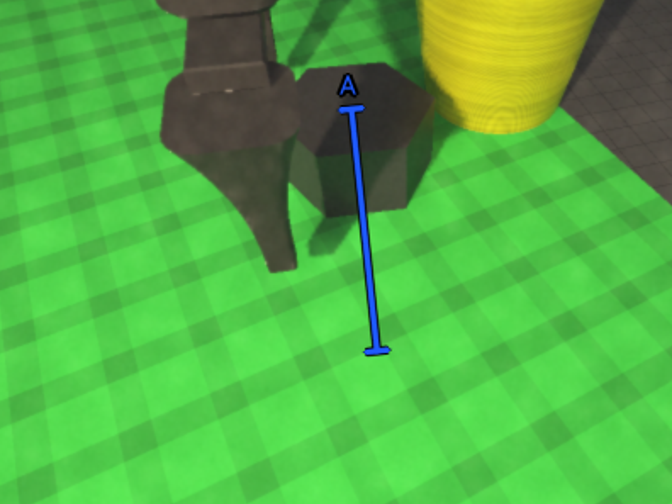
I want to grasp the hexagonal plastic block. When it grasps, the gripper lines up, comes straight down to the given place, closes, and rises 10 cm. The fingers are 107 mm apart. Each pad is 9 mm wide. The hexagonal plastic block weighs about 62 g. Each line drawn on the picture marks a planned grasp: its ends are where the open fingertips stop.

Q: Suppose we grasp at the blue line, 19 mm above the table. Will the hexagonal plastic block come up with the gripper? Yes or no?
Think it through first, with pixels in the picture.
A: Open fingertips: (351, 109) and (376, 351)
Way in: a finger hits the hexagonal plastic block at (338, 84).
Answer: No
